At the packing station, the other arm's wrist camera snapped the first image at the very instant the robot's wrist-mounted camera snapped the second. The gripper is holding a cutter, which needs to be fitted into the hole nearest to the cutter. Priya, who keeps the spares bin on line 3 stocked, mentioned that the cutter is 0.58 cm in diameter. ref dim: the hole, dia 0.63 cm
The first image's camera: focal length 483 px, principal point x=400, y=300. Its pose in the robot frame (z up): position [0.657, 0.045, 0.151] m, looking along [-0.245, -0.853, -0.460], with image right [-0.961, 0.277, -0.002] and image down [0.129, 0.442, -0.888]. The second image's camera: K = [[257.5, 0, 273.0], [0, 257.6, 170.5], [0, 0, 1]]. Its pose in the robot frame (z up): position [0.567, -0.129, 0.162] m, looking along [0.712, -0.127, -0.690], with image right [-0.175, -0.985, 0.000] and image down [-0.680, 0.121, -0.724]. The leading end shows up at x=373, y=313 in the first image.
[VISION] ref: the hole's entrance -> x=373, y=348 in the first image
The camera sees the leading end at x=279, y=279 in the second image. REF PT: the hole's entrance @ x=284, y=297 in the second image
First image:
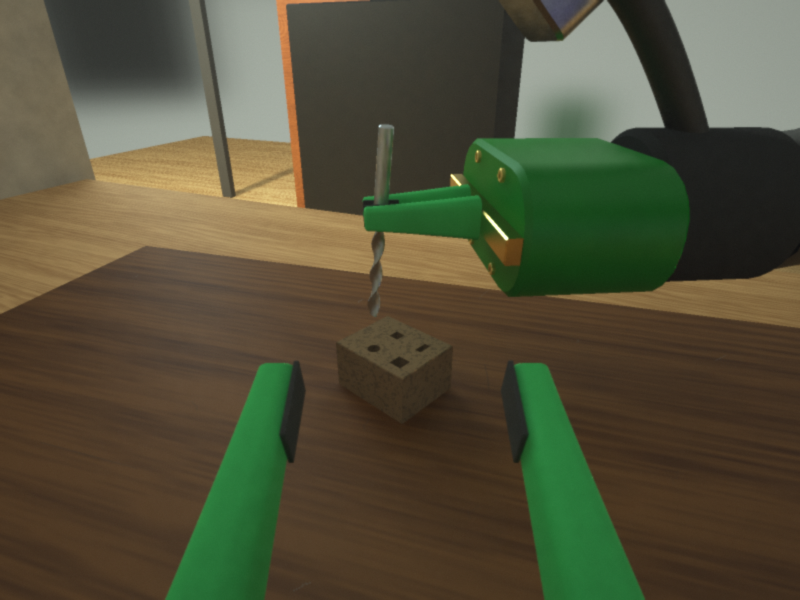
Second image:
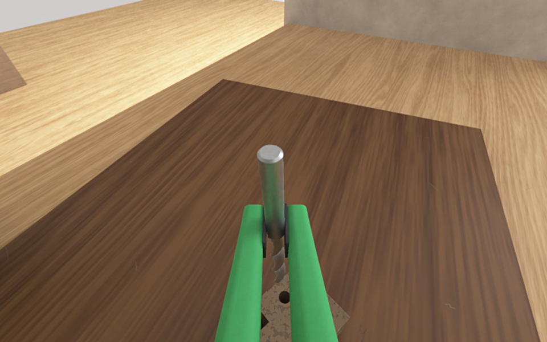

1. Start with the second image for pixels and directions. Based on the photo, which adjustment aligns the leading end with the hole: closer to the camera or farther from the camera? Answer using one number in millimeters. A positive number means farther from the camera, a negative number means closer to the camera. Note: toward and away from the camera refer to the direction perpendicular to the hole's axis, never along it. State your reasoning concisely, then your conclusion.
The second image: leading end at x=279, y=279, hole at x=284, y=297
The first image: leading end at x=373, y=313, hole at x=373, y=348
Let g be the gap along the axis, d the offset away from the second image's camera, and s the offset to the right in the second image
s ≈ -3.1 mm
In the second image it looks 6.8 mm out along the axis: 0.35 g + 0.94 d + 0.03 s = 6.8
In the first image it looks 15.5 mm out along the axis: 0.84 g + 0.02 d + 0.55 s = 15.5
Solving: g = 20.5 mm, d = -0.3 mm
Answer: +0.3

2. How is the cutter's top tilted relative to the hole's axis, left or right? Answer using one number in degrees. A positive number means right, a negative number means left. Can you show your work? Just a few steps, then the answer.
Leading end at x=279, y=279
50 mm back along its center line: x=275, y=223
If it were straight, that would be at x=281, y=212
The difference has a component of 5.6 px left
At about 3.19 px/mm, that's 5.6 / 3.19 = 1.8 mm
Its top leans asin(1.8 / 50) = 2° that way, so its leading end points right
Answer: -2

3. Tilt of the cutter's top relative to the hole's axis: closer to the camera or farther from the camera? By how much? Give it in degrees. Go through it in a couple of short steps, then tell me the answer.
If it were straight, the cutter would be seen about 23° from end-on
It's seen about 19° from end-on
Its top leans 23 - 19 = 4° closer to the camera, so its leading end points farther from the camera
Answer: closer, 4°
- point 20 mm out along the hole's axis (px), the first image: x=372, y=311
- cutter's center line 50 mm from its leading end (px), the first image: x=380, y=206
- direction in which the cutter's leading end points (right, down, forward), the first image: [-0.09, 0.87, 0.49]
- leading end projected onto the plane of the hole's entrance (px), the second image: x=278, y=297
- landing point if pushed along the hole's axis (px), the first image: x=374, y=352
